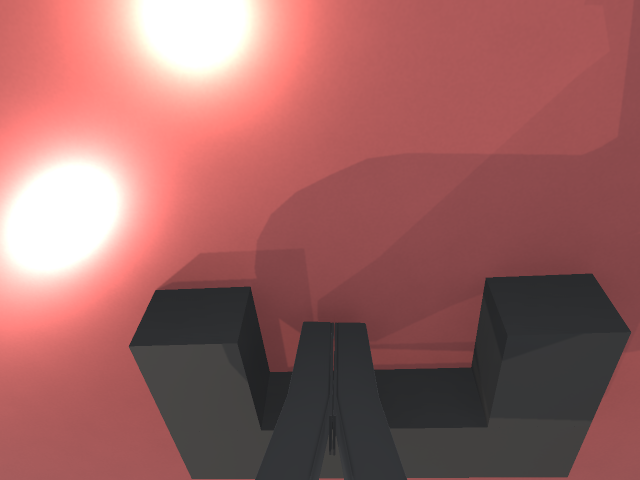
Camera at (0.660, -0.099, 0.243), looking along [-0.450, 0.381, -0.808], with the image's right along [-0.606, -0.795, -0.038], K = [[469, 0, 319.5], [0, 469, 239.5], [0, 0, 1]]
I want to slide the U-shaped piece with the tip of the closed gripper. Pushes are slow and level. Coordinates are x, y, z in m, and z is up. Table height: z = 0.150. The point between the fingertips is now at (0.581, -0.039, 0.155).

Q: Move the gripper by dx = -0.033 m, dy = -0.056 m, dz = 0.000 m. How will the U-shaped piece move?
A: It slides, and turns clockwise by about 10° (seen from above).

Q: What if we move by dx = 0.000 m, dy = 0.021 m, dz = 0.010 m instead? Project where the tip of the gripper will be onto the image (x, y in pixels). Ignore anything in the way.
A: (272, 399)

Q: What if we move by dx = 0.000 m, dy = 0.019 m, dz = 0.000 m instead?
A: (280, 367)
